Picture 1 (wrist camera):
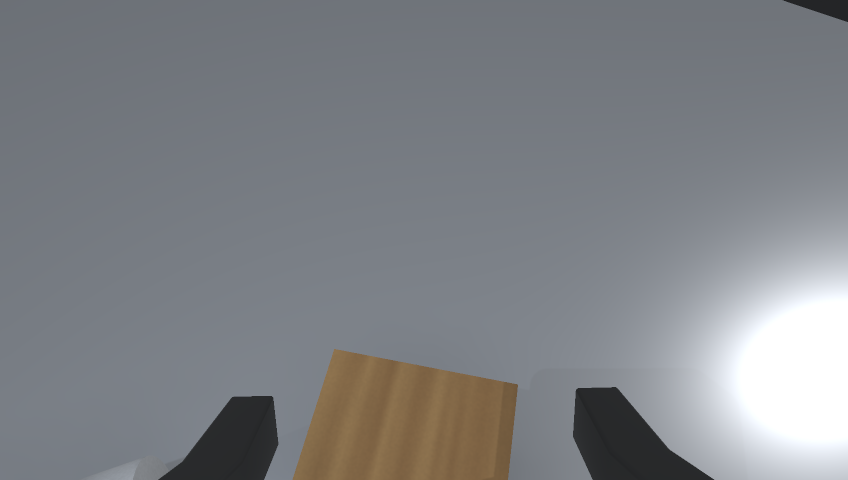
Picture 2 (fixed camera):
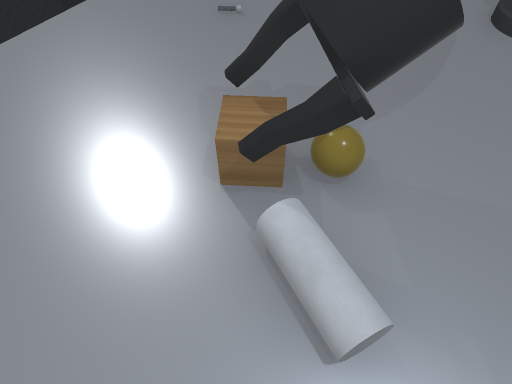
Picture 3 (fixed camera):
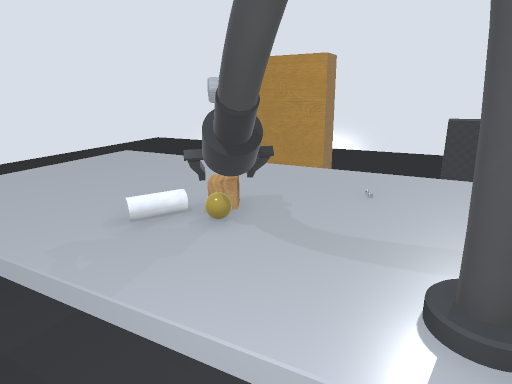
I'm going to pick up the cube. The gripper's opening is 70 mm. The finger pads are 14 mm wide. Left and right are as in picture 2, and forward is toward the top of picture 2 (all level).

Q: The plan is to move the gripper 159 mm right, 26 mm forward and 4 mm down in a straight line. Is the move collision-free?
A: Yes.
